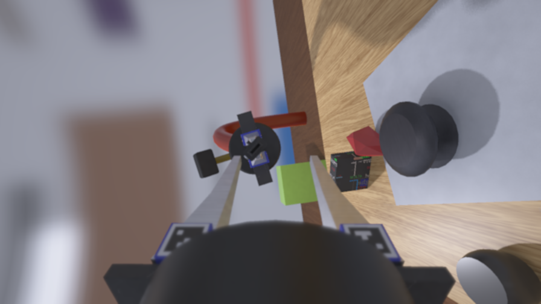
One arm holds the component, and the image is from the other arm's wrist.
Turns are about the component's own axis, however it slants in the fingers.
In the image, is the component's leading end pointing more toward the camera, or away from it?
toward
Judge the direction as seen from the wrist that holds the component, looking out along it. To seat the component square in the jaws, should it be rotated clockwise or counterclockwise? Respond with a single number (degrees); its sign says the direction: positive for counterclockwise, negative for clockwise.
30
